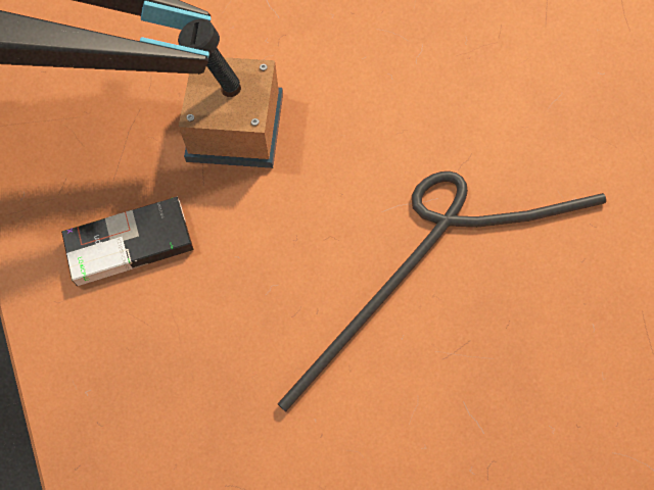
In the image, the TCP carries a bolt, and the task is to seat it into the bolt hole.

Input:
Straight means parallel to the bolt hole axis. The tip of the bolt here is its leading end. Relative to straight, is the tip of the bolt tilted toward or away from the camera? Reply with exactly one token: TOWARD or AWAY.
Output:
TOWARD
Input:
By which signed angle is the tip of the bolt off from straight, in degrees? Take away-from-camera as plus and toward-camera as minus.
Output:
-5°
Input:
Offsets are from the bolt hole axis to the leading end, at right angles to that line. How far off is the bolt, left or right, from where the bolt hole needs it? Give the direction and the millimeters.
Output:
0.9 mm right
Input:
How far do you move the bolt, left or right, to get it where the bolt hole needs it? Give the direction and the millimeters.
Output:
0.9 mm left
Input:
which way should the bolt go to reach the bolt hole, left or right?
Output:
left
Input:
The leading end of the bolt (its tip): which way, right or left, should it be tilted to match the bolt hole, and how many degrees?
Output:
Left, 16°
